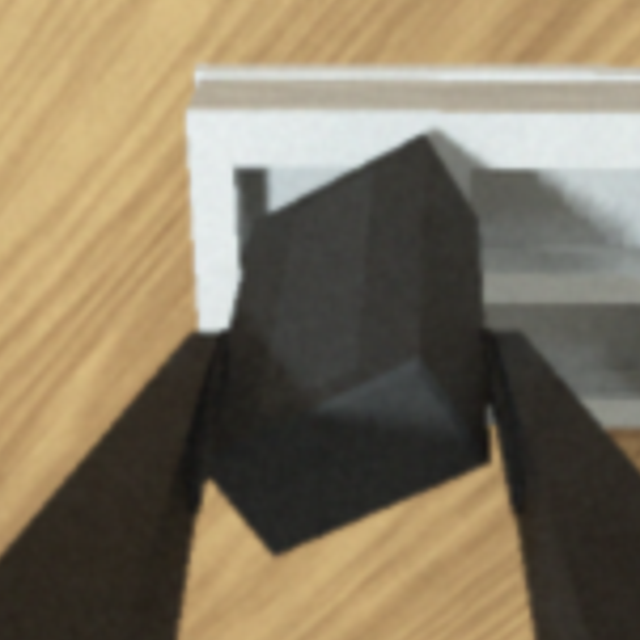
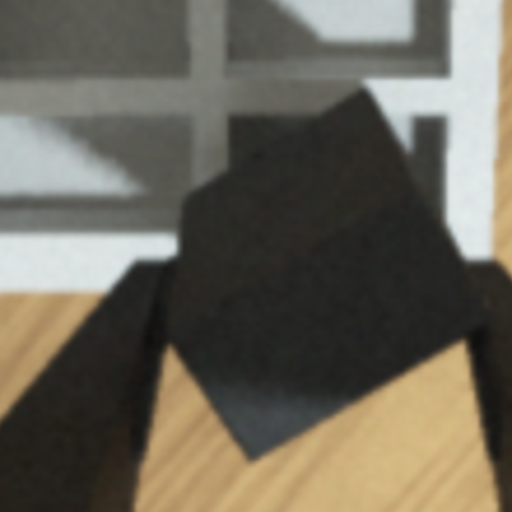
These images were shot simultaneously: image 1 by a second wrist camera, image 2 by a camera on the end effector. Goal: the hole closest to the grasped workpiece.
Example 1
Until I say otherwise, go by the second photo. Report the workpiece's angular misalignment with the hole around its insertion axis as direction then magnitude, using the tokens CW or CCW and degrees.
CCW 31

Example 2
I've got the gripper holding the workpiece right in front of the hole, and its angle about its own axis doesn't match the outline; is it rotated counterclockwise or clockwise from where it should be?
It's rotated 31° counterclockwise from where it should be.

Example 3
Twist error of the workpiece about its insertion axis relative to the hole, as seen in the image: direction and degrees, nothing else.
counterclockwise 31°

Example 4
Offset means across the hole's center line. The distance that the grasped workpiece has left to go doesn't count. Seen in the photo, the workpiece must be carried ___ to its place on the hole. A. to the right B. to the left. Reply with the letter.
A

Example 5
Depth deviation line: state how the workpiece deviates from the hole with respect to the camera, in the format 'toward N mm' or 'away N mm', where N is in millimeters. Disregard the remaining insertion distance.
away 1.1 mm

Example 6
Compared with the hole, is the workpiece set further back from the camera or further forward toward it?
Further back

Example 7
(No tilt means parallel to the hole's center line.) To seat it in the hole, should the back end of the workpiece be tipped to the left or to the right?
left

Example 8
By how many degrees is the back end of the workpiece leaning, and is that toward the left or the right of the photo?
2°, toward the right.

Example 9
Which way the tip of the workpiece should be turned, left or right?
It should be turned to the right.

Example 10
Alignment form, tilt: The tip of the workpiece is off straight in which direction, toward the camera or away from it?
The tip is off straight by 5° away from the camera.

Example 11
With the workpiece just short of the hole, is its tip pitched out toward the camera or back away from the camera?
Back away from the camera

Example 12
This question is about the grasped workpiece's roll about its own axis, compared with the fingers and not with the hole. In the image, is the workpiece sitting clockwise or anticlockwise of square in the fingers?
anticlockwise
